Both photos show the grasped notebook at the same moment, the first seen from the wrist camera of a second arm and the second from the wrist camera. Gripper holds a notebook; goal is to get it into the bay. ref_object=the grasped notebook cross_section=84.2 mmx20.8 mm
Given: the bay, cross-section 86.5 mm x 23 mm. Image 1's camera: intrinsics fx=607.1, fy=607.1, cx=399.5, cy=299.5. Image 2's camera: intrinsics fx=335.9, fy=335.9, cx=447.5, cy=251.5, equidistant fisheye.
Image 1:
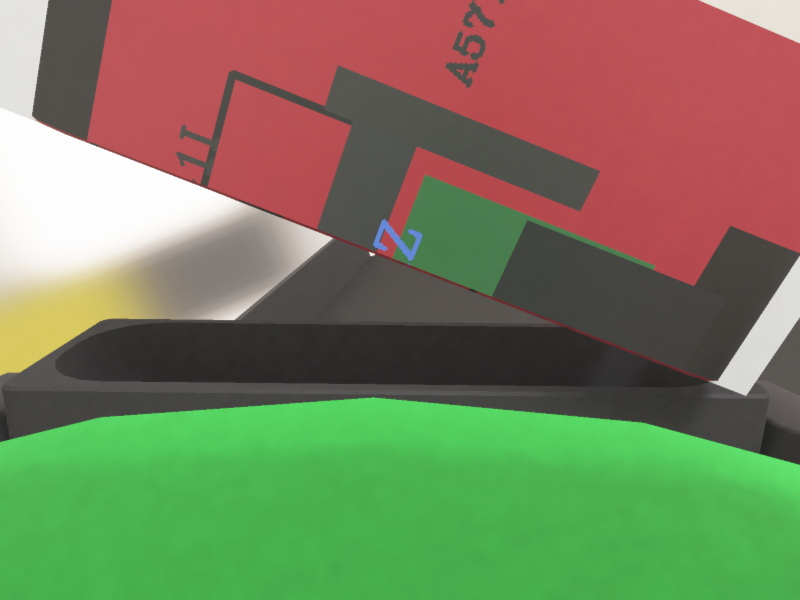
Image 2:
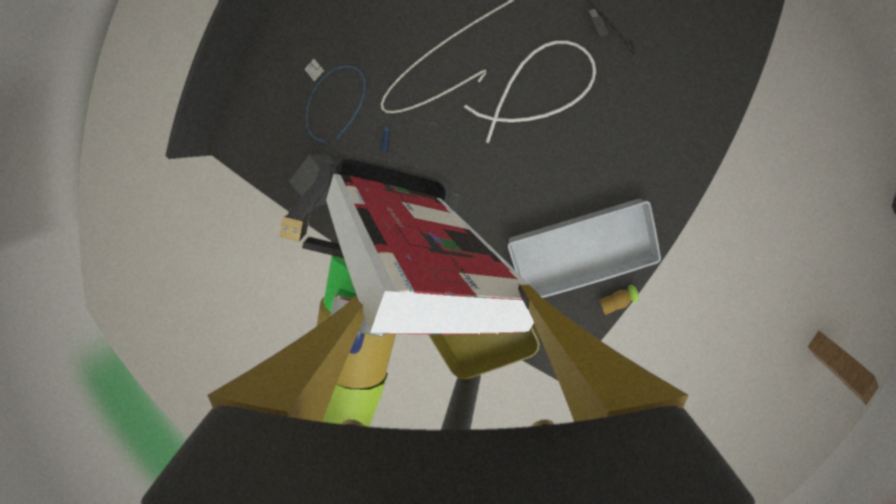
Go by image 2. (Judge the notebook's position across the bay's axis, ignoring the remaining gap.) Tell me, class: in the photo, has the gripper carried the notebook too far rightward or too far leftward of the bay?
It has carried it too far leftward.
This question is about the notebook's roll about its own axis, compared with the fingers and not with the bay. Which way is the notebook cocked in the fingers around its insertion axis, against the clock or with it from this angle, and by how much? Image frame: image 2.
With the clock, 24°
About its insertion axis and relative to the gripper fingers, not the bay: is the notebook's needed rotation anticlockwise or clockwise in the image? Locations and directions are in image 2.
anticlockwise
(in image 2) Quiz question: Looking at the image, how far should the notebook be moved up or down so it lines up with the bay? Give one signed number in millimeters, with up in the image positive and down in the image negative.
+7.5 mm
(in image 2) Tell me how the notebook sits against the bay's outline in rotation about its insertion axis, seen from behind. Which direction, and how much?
Clockwise, 4 degrees
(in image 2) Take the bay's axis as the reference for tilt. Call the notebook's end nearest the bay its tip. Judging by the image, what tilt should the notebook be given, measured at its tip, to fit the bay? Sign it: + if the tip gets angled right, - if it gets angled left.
17°
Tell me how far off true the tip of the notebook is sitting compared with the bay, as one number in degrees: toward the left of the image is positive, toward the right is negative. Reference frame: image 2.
17°
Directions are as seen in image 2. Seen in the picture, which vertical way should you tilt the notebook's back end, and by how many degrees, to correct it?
Up, 12°
